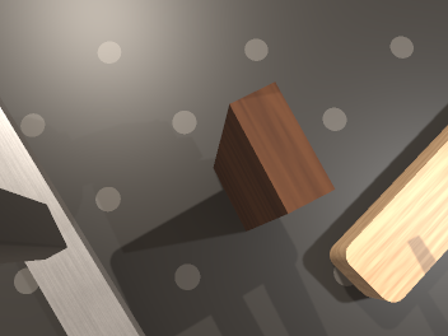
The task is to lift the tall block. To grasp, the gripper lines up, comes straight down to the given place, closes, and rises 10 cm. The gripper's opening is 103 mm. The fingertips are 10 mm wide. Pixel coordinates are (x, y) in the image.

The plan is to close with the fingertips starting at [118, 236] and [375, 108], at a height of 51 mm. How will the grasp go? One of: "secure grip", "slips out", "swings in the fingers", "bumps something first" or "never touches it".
secure grip
